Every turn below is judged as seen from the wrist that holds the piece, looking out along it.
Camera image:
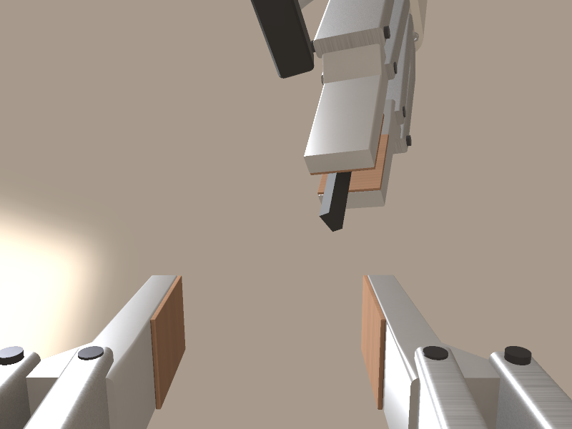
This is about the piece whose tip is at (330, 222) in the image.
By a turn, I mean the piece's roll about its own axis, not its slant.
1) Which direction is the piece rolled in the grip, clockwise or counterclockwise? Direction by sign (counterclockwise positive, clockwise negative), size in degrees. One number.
-18
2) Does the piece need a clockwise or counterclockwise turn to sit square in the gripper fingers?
Counterclockwise
